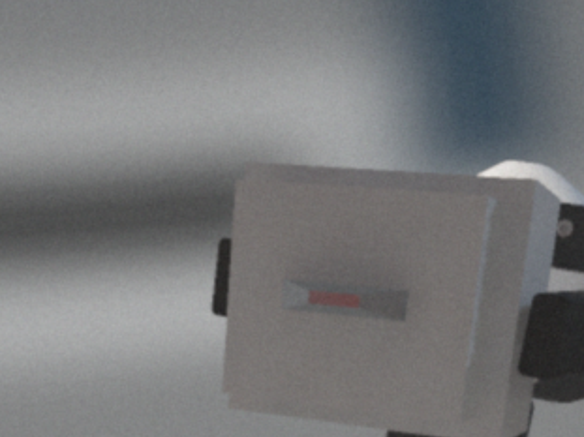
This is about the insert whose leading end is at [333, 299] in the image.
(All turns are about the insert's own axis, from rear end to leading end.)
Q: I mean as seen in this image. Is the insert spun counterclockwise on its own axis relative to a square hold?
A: Yes
